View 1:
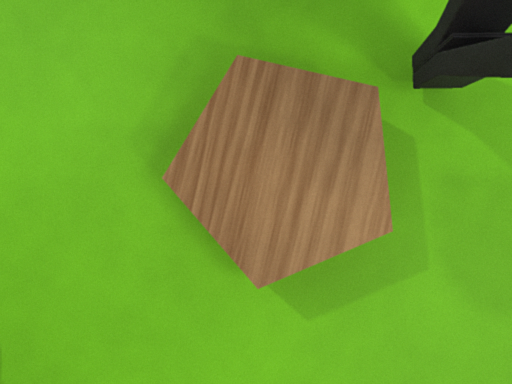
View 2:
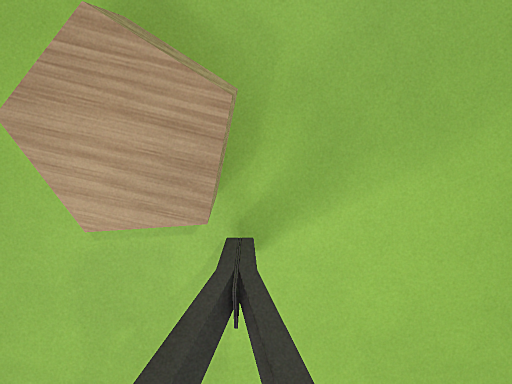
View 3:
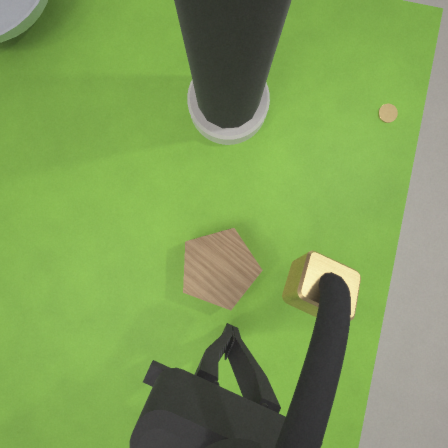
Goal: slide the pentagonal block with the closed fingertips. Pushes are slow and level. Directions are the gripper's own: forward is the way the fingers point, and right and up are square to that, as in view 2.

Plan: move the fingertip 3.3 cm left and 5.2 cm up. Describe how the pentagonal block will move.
It slides along with almost no turn.
